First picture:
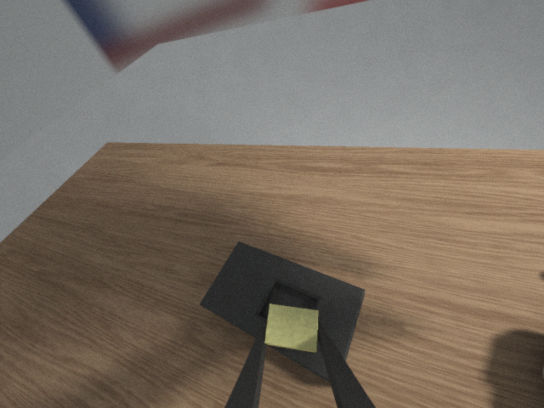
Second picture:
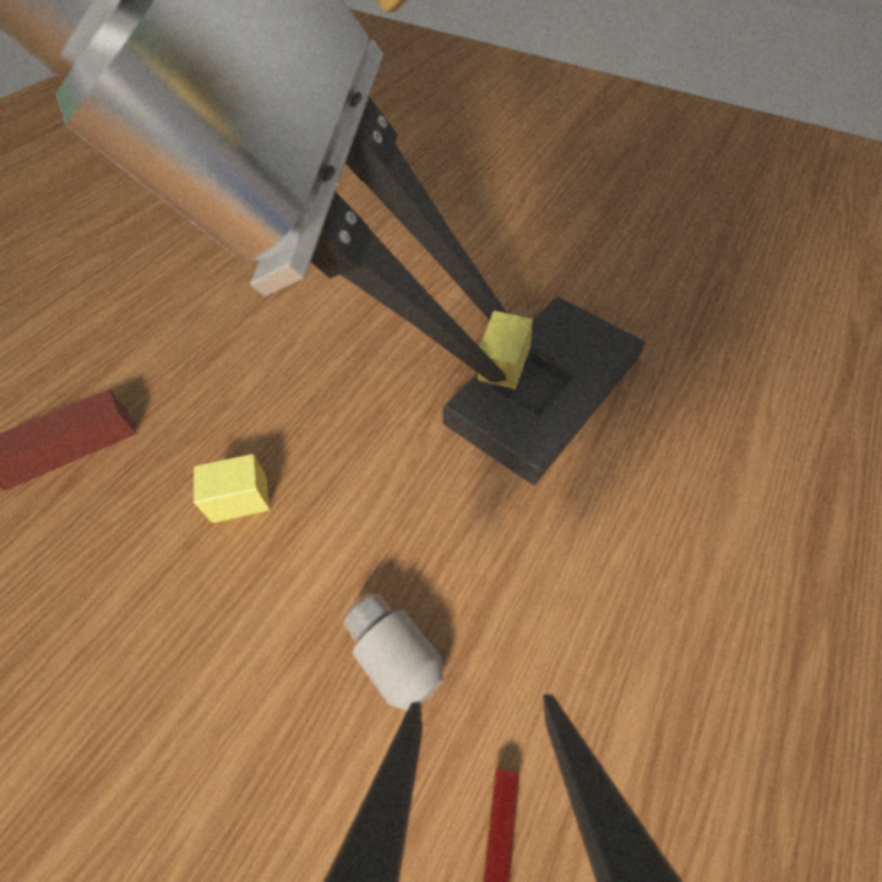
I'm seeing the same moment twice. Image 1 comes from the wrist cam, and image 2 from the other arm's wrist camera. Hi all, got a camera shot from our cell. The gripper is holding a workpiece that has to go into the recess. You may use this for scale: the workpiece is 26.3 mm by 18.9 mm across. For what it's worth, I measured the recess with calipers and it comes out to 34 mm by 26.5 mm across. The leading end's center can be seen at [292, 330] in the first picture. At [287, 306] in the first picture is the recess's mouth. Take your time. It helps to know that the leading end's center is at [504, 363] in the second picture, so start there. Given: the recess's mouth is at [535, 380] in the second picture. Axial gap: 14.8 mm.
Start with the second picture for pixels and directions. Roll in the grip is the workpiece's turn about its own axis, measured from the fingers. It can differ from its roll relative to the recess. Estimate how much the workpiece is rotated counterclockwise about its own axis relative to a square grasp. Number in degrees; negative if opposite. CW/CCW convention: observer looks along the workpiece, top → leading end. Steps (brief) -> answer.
Across its leading end, its midline runs from [486, 358] to [523, 367]
Square in the fingers, that would run from [485, 361] to [523, 364]
So it's rolled about 11° clockwise
So: -11
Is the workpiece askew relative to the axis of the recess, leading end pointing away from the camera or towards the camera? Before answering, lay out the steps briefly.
If it were straight, the workpiece would be seen about 42° from end-on
It's seen about 33° from end-on
Its top leans 42 - 33 = 9° towards the camera, so its leading end points away from the camera
So: Away
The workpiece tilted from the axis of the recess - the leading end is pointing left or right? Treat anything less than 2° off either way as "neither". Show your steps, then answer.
Leading end at [504, 363]
20 mm back along its center line: [504, 339]
If it were straight, that would be at [509, 334]
The difference has a component of 3.9 px left
At about 2.16 px/mm, that's 3.9 / 2.16 = 1.8 mm
Its top leans asin(1.8 / 20) = 5° that way, so its leading end points right
So: Right
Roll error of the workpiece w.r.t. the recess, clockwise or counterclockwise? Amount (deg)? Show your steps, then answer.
Across its leading end, its midline runs from [486, 358] to [523, 367]
Matched to the recess, that would run from [489, 354] to [520, 372]
So it's rolled about 19° counterclockwise
So: 19° counterclockwise
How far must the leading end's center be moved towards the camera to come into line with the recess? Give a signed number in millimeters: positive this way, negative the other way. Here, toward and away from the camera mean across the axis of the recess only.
-5.8
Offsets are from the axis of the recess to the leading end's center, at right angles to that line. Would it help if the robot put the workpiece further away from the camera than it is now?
Yes
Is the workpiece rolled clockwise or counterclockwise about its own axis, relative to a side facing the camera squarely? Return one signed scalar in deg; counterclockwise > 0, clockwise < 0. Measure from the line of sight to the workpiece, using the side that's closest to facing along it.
-18
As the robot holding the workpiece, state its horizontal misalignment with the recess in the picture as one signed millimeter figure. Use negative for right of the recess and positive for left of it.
+17.2 mm
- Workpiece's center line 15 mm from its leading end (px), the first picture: [292, 327]
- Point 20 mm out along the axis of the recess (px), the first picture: [281, 298]
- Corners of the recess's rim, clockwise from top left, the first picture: [274, 279], [317, 298], [302, 338], [258, 314]
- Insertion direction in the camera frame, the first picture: [0.24, 0.60, 0.76]
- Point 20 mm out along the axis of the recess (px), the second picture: [542, 354]
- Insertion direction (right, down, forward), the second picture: [-0.01, 0.54, 0.84]
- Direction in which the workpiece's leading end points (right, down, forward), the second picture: [0.12, 0.41, 0.90]
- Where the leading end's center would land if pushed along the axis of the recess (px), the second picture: [501, 382]
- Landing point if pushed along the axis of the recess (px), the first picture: [296, 334]
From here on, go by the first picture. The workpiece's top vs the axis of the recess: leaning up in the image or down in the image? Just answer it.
Down
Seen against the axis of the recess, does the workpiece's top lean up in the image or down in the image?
Down
